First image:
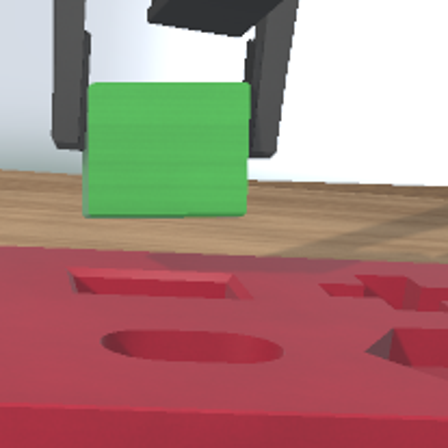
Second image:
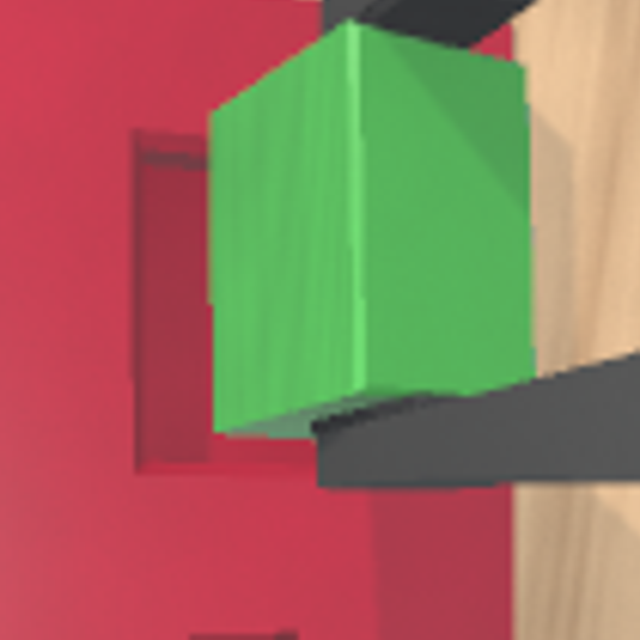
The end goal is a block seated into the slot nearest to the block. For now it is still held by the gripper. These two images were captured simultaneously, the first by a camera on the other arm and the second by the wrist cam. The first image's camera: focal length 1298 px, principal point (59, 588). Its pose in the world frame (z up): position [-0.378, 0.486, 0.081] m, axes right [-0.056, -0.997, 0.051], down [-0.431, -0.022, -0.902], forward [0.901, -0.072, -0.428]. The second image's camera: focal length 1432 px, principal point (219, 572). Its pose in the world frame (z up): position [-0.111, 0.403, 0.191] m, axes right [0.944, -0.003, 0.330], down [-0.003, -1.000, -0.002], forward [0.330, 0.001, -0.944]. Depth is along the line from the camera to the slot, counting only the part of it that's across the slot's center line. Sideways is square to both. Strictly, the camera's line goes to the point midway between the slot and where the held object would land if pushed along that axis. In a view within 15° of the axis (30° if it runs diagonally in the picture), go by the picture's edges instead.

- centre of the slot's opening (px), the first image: (156, 282)
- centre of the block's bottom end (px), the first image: (162, 217)
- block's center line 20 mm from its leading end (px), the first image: (163, 134)
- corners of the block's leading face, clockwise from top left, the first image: (86, 218), (92, 218), (242, 216), (226, 217)
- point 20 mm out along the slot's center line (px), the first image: (163, 202)
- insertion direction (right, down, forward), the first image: [-0.05, 0.90, 0.43]
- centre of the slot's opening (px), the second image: (243, 308)
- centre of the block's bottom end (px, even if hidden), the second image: (292, 285)
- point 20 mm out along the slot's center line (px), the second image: (300, 279)
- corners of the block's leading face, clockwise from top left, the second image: (211, 124), (364, 153), (369, 439), (216, 428)
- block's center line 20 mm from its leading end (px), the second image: (388, 245)
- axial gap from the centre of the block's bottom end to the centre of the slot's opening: 16.3 mm
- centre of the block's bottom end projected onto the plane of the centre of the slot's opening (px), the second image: (247, 308)
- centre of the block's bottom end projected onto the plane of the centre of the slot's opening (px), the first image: (156, 282)

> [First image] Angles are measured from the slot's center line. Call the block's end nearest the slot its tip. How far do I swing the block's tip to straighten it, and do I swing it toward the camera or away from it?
9.7°, away from the camera

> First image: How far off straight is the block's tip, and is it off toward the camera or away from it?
9.7°, toward the camera

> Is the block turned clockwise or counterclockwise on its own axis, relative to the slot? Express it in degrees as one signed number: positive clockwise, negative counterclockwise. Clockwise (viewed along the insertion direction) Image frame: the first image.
0.7

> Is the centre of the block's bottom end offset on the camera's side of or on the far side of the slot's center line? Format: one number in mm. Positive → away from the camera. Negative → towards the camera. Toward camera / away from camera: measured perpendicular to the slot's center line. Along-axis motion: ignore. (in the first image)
0.6

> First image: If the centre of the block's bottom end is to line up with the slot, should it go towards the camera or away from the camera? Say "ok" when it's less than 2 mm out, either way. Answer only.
ok

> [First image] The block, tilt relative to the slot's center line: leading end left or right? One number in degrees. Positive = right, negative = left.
4.2

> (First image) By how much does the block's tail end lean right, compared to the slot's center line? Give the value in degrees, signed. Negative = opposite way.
-4.2
